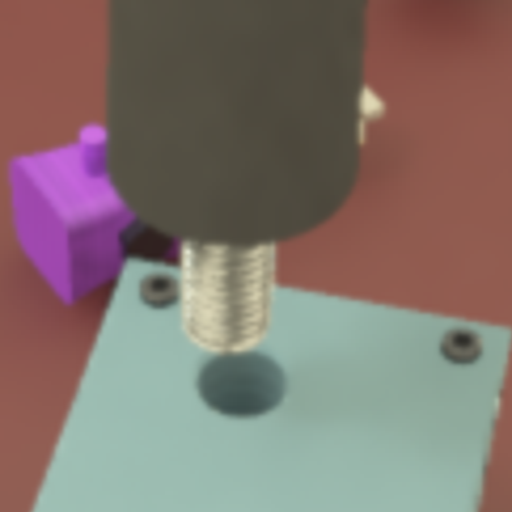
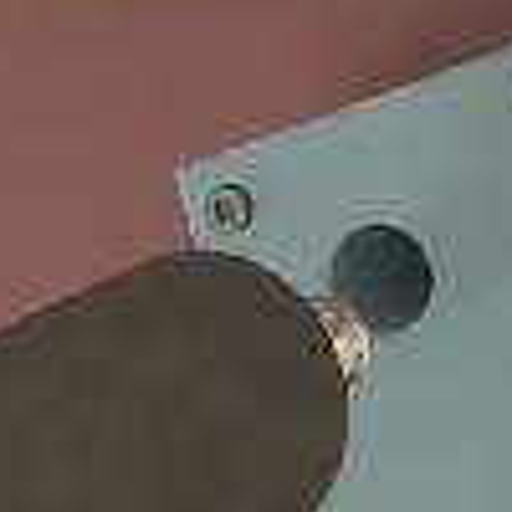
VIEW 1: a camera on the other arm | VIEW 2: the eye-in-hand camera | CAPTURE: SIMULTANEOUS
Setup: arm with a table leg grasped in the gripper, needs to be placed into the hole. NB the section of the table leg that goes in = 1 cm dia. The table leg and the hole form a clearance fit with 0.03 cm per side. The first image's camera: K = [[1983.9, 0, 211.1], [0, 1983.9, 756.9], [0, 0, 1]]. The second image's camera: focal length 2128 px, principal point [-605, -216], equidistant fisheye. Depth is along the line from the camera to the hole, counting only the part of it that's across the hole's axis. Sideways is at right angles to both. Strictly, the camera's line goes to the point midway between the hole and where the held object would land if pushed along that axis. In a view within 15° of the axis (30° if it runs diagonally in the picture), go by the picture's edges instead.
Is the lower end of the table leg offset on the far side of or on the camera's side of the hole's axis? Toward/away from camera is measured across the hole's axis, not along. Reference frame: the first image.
Camera's side

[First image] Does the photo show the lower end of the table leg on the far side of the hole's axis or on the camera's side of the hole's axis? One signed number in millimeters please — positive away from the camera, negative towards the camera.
-2.9

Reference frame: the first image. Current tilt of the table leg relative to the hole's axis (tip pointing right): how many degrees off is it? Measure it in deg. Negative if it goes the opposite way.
0
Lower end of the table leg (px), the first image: [226, 323]
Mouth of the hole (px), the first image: [242, 379]
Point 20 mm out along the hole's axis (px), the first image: [247, 250]
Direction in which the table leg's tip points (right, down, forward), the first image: [-0.02, 0.53, 0.85]
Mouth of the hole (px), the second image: [377, 281]
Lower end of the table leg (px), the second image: [322, 344]
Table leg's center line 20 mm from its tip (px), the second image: [223, 396]
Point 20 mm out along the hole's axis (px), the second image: [287, 325]
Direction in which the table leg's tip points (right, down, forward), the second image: [0.75, 0.00, 0.66]
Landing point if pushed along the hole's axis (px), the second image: [374, 317]
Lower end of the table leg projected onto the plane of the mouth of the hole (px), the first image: [224, 397]
